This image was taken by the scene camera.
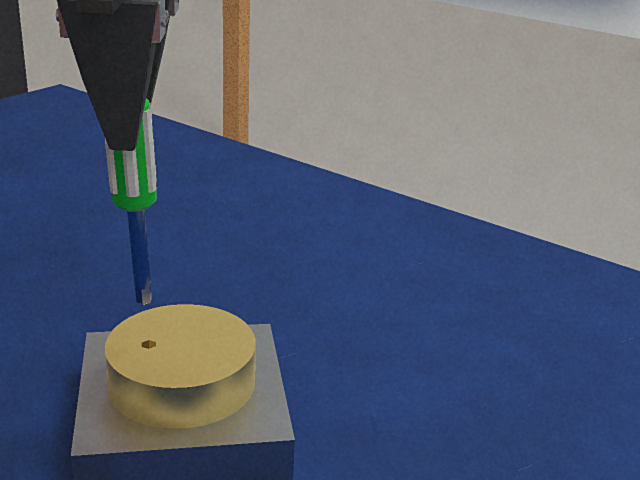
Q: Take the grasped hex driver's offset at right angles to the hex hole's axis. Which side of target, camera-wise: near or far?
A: Near.
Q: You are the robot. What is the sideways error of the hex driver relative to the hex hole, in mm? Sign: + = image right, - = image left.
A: -1.3 mm
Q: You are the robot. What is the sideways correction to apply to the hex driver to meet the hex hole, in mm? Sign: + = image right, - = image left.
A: +1.3 mm
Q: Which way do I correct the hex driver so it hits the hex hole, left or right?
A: right
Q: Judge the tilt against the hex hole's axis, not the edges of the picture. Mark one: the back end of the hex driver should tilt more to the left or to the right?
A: right
